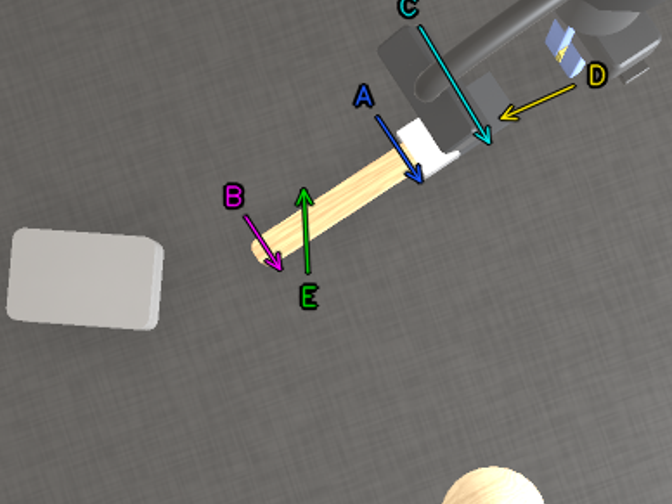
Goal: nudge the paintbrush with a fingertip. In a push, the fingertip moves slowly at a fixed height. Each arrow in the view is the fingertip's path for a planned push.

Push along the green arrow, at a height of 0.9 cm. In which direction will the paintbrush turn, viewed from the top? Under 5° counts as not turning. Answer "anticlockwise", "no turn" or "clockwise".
clockwise
